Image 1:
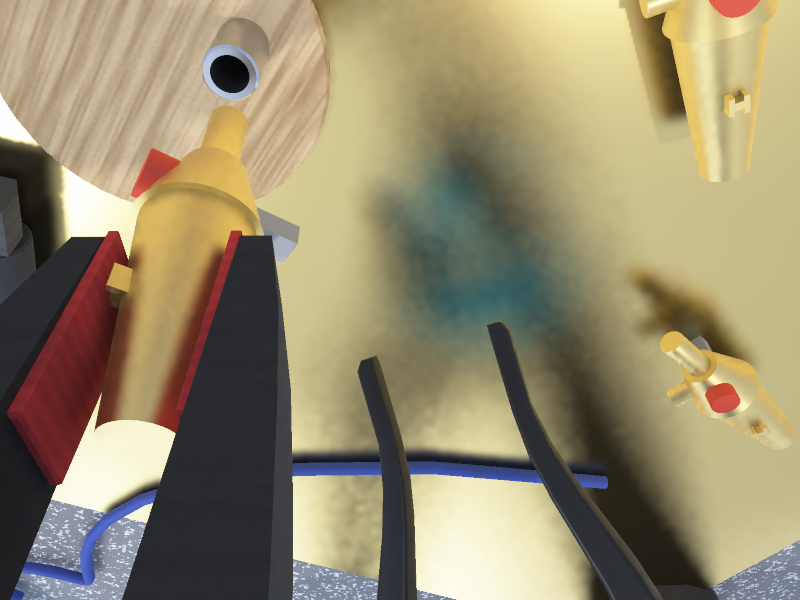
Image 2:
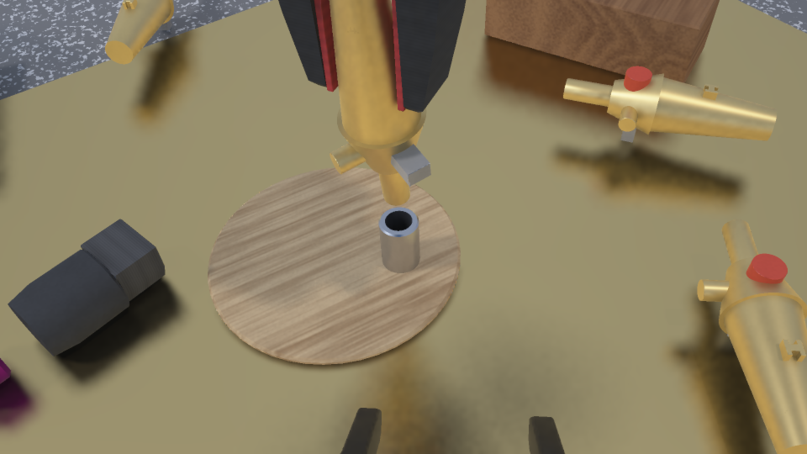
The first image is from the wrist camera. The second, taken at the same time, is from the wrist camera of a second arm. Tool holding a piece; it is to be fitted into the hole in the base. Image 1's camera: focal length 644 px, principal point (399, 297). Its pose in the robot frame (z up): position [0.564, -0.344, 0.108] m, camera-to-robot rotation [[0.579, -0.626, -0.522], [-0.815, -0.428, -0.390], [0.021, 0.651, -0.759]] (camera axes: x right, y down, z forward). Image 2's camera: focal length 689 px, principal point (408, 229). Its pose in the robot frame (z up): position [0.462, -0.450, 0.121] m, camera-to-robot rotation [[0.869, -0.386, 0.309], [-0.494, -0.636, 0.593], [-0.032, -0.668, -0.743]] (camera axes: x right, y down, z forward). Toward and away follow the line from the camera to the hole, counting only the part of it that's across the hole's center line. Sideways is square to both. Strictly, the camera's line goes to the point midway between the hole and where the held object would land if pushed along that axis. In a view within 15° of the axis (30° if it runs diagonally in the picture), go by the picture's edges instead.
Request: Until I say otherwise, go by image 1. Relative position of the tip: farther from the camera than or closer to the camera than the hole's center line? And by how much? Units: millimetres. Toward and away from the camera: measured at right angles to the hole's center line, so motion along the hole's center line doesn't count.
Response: Farther, 1.7 mm
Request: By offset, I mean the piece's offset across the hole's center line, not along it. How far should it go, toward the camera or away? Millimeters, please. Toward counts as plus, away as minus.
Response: +1.7 mm
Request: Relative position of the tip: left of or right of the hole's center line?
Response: Right
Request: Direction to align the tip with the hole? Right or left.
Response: Left
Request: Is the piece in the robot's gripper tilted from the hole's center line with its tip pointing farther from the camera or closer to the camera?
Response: Closer
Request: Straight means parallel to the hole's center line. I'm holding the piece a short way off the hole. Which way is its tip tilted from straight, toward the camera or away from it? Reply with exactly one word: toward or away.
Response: toward
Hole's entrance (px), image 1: (229, 74)
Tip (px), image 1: (229, 121)
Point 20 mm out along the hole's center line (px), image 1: (205, 126)
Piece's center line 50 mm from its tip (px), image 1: (156, 380)
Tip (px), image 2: (397, 195)
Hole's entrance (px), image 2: (398, 220)
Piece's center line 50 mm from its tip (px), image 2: (362, 16)
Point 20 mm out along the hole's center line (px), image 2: (394, 159)
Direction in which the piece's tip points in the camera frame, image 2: [0.10, 0.56, 0.82]
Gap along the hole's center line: 12.1 mm
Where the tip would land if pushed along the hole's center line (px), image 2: (399, 230)
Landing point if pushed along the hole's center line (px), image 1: (241, 90)
